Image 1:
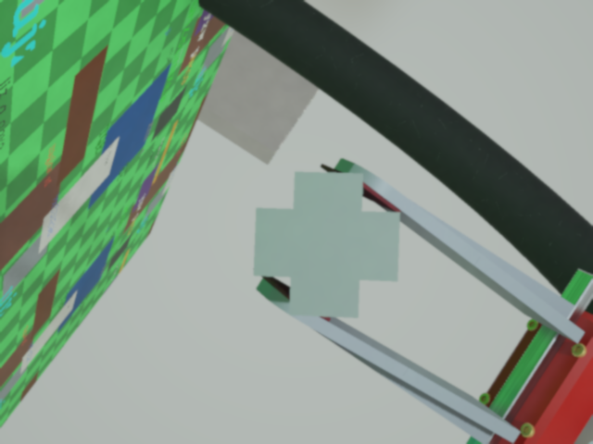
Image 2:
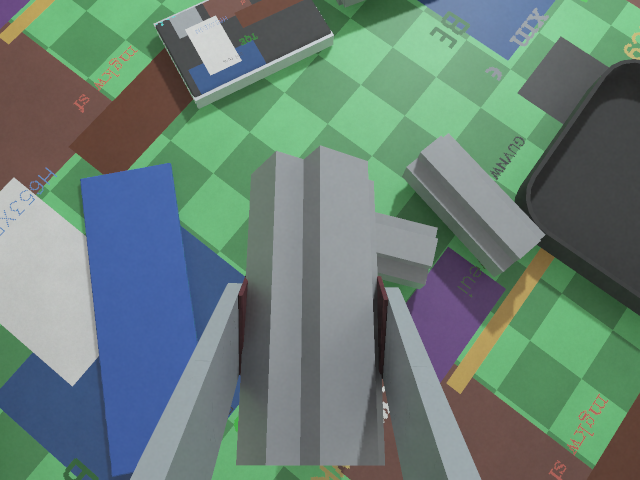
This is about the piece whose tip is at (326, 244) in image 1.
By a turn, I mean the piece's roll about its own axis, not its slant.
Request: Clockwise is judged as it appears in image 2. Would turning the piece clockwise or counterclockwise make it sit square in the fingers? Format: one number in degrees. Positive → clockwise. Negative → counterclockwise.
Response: -31

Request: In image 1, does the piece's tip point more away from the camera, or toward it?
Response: toward

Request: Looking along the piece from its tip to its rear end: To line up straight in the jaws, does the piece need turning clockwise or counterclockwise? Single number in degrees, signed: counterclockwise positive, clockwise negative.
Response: -31
